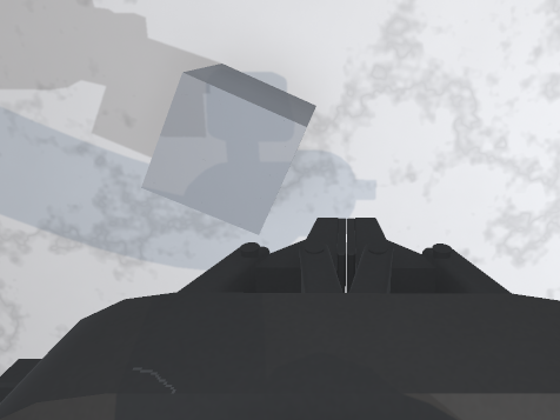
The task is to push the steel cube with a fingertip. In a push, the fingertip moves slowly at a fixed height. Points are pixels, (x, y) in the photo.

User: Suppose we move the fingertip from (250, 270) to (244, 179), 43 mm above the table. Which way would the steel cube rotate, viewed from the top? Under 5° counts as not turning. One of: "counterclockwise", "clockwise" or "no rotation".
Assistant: counterclockwise
